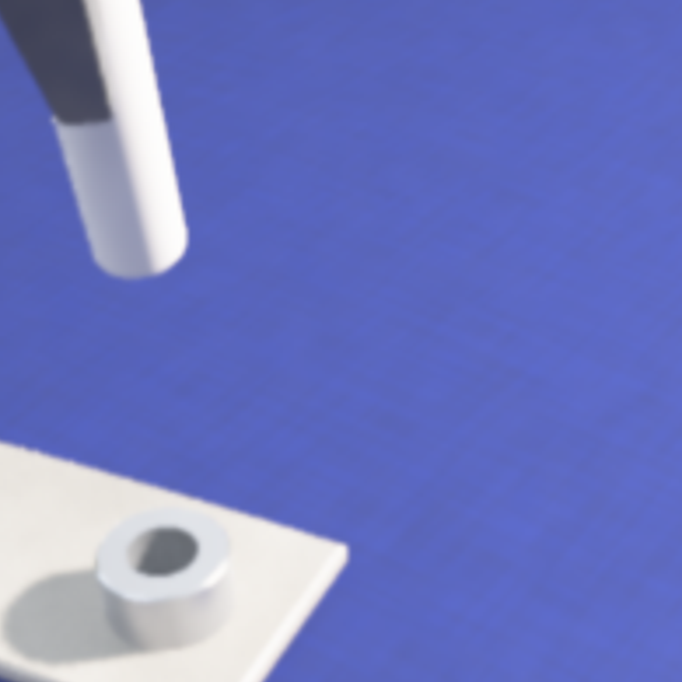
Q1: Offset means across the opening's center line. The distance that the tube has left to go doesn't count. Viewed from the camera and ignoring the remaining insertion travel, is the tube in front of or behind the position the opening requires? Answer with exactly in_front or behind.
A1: in_front
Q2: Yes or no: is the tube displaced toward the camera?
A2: Yes
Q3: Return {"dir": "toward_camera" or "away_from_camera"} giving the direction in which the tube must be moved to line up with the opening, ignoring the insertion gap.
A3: {"dir": "away_from_camera"}
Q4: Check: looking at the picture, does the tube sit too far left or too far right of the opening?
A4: Too far right
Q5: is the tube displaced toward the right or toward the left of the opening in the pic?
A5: toward the right
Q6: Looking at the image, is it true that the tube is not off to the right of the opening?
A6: No
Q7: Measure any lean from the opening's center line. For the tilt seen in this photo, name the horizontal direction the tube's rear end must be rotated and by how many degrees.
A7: Right, 4°
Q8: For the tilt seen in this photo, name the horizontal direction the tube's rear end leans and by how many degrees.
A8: Left, 4°
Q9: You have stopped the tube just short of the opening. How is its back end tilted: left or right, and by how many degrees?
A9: Left, 4°
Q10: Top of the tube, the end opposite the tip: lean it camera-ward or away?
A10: Away
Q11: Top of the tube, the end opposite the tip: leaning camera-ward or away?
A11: Camera-ward
